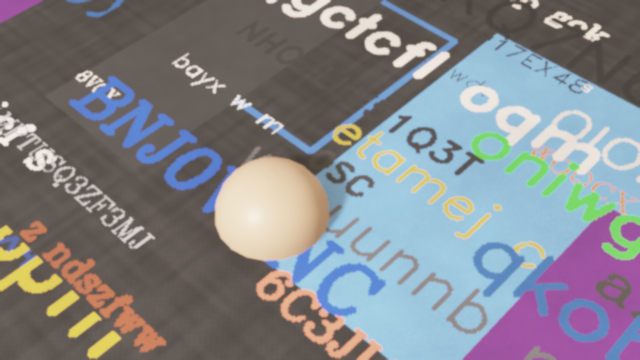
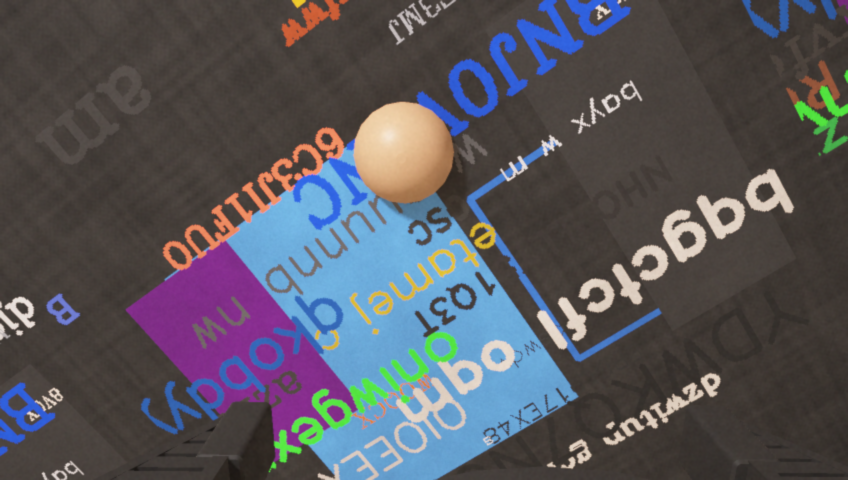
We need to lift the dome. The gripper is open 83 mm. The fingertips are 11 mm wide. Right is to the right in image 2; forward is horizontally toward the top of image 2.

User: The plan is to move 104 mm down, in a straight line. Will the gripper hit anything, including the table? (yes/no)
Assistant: no
